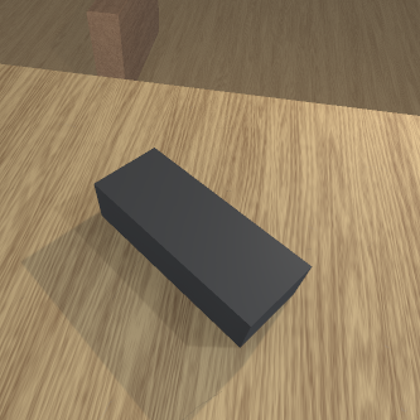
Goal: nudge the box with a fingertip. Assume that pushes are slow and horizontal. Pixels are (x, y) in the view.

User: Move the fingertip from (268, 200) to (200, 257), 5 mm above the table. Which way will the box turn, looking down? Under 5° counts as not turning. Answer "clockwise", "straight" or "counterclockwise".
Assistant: clockwise
